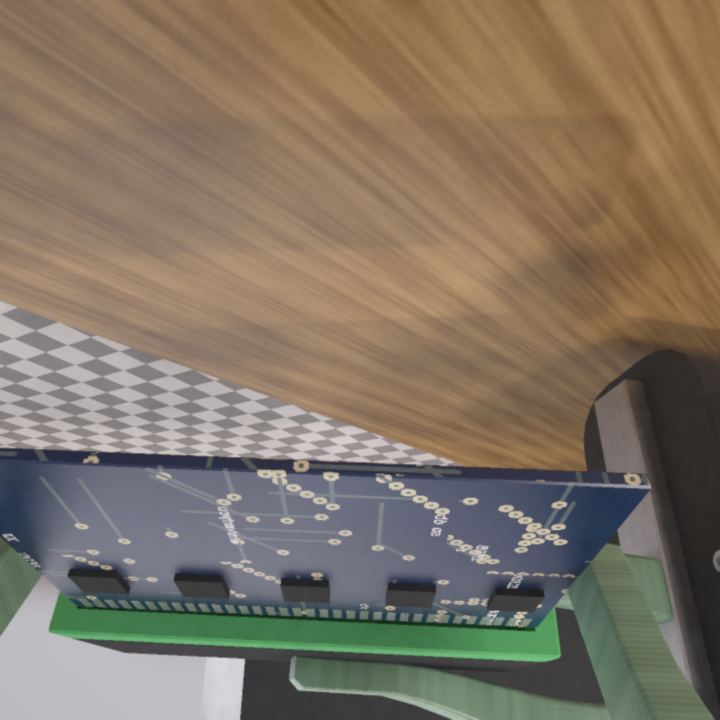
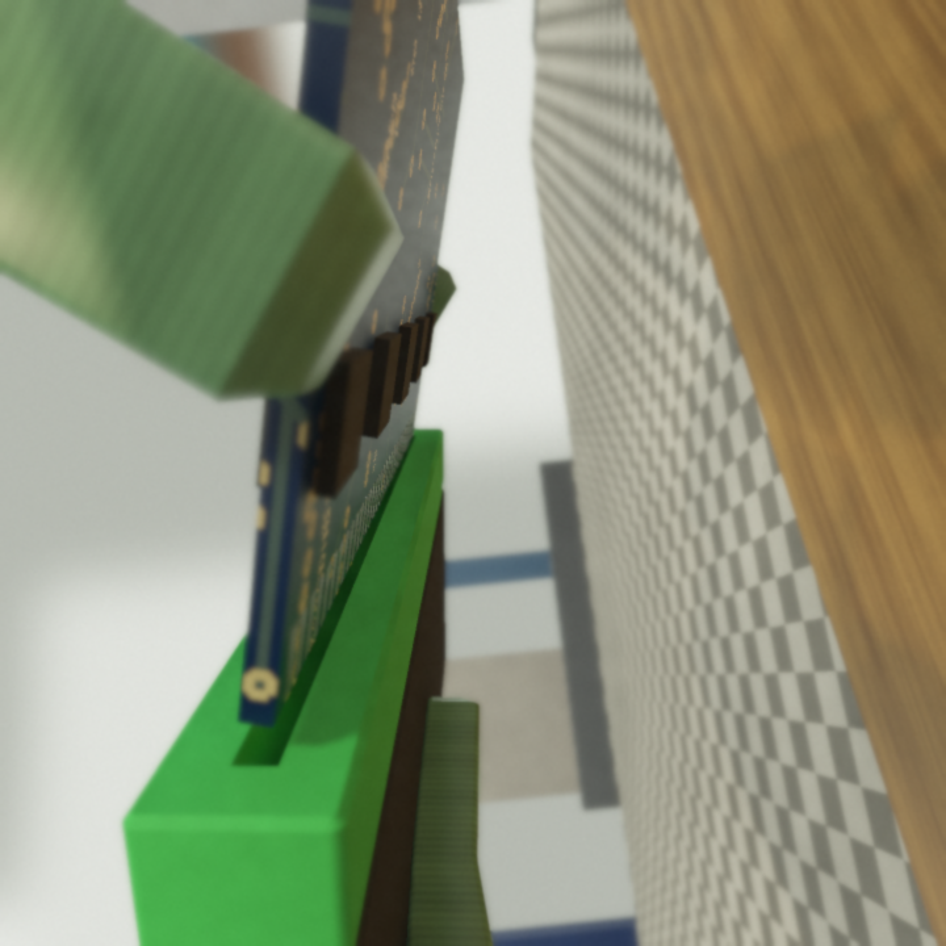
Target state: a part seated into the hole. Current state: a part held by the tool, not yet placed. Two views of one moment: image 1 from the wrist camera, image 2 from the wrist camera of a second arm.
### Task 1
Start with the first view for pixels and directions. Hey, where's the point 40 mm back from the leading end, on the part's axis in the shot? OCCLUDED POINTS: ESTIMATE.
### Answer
(282,485)
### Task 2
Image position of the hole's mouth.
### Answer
(306,612)
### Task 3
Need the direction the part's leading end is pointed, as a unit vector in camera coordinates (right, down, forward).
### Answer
[-0.01, 0.65, 0.76]
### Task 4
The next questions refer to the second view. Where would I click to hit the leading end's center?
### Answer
(370,504)
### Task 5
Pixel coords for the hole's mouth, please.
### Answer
(370,515)
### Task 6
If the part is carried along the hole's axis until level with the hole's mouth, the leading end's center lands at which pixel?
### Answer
(371,515)
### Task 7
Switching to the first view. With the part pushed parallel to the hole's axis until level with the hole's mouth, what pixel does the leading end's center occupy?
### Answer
(306,612)
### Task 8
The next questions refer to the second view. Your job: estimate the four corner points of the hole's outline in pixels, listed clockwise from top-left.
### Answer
(400,433), (416,433), (283,754), (236,753)
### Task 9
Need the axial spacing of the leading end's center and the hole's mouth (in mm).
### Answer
1 mm
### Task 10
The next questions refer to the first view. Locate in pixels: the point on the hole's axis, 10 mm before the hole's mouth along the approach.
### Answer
(303,602)
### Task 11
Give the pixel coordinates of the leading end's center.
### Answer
(306,611)
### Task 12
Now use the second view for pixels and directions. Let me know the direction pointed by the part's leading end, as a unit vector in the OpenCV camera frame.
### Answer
[-0.16, 0.96, 0.24]
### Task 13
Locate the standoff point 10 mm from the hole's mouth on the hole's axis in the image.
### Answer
(366,404)
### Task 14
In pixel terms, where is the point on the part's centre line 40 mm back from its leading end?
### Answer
(436,9)
